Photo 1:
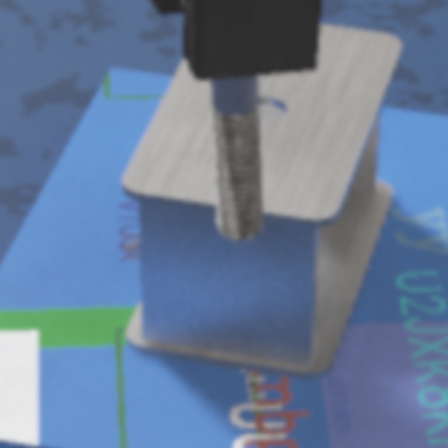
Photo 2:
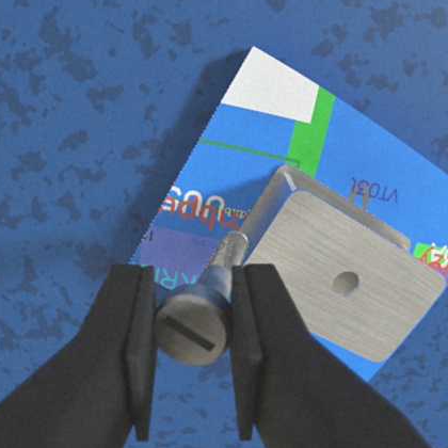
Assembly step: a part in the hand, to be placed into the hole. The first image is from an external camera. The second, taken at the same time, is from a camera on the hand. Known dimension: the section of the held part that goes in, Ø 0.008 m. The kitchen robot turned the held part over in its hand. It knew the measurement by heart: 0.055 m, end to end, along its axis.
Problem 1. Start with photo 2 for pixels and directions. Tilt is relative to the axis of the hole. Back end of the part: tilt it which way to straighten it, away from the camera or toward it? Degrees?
Away from the camera, 7°
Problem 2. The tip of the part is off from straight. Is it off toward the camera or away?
away
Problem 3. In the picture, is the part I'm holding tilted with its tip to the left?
No
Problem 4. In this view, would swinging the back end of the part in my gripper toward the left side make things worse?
Yes
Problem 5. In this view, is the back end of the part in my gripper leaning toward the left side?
Yes
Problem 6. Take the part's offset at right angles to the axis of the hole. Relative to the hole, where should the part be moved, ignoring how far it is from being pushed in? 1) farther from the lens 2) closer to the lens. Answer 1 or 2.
1
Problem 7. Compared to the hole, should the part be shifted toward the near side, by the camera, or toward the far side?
Toward the far side, 25 mm.
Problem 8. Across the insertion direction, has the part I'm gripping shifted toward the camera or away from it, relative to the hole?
It has shifted toward the camera.
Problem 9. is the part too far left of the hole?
yes
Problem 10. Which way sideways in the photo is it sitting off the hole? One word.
left
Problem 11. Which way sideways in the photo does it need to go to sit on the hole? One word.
right
